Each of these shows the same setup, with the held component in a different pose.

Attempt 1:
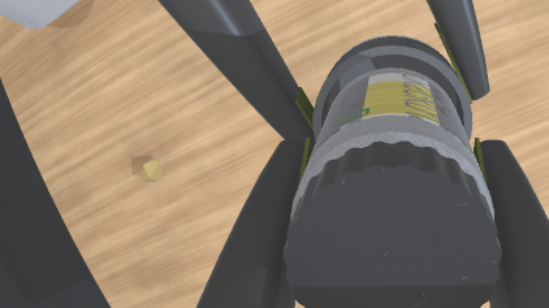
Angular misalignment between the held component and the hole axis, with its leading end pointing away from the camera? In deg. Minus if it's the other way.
0

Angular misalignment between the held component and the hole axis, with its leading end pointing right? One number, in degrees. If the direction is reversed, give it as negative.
0
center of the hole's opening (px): [392, 125]
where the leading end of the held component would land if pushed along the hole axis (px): [392, 125]

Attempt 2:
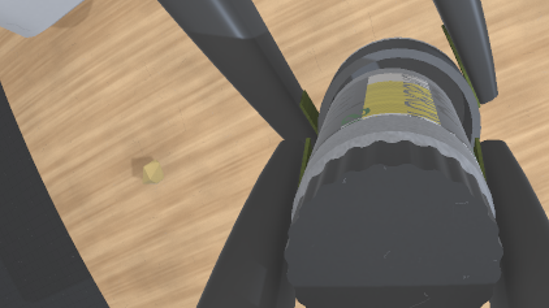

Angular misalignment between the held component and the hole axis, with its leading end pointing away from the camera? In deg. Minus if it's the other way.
0

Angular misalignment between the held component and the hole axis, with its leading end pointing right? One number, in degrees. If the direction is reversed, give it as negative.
0
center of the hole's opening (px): [399, 129]
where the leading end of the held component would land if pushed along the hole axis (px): [391, 129]

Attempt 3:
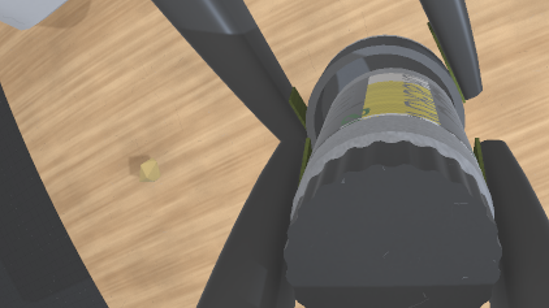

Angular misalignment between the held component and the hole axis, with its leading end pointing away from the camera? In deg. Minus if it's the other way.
0

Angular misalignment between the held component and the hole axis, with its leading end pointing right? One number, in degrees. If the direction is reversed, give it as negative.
0
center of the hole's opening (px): [385, 124]
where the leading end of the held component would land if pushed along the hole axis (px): [392, 124]

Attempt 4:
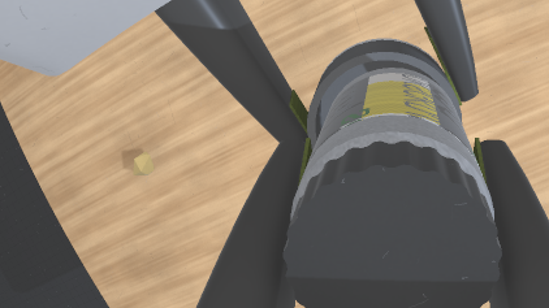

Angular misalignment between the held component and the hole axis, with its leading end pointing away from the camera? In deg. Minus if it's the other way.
2

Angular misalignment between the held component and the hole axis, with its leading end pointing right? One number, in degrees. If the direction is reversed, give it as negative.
2
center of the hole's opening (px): [384, 128]
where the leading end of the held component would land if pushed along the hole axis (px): [391, 119]

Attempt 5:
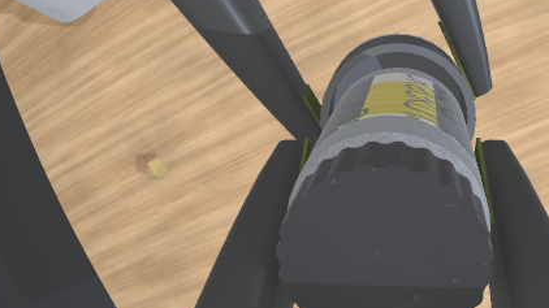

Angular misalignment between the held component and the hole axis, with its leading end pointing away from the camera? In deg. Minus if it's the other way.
0

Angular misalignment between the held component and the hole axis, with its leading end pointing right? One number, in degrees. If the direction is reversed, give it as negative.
3
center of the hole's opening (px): [398, 120]
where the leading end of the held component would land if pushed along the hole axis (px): [398, 120]

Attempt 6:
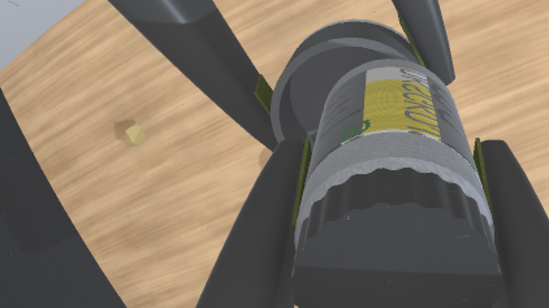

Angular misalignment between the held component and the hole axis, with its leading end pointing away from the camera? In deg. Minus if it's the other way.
0

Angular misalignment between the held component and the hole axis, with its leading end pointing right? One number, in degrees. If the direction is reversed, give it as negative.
-1
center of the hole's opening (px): [351, 117]
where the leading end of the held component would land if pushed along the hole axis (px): [389, 117]

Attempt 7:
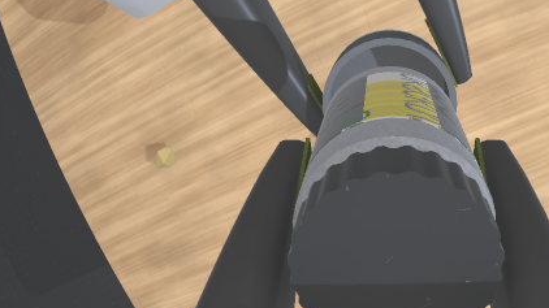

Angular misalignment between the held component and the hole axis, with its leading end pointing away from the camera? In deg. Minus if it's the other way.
-1

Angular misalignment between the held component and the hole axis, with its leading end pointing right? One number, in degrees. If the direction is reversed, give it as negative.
-1
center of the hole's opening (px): [389, 104]
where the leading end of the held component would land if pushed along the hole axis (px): [390, 97]

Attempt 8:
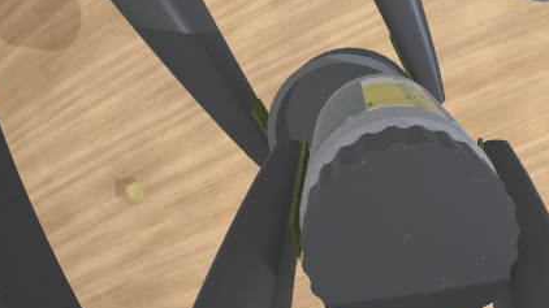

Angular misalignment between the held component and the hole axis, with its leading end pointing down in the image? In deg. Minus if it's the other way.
0

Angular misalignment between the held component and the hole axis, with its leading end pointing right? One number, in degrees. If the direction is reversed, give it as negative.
-5
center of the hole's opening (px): [345, 133]
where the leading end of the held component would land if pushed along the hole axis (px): [381, 133]
